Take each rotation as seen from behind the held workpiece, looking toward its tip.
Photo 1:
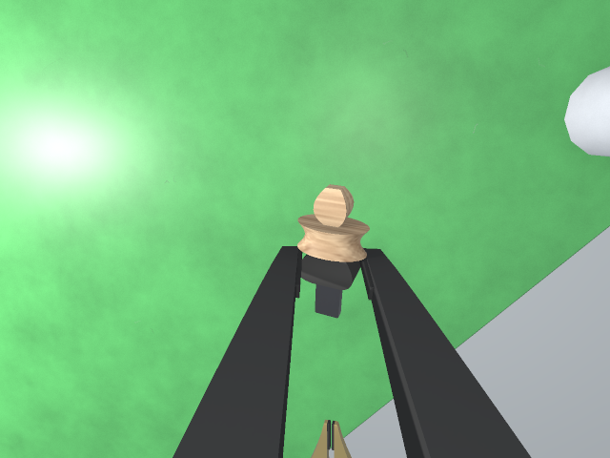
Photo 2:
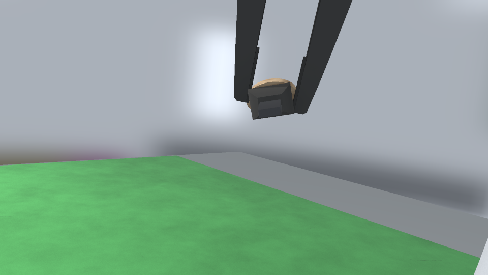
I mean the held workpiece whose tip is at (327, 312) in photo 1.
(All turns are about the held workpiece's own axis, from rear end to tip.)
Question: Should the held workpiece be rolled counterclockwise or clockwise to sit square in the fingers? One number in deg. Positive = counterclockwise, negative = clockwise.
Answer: 21
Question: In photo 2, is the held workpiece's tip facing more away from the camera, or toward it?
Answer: Toward
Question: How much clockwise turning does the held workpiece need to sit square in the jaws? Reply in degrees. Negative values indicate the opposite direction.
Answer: -21
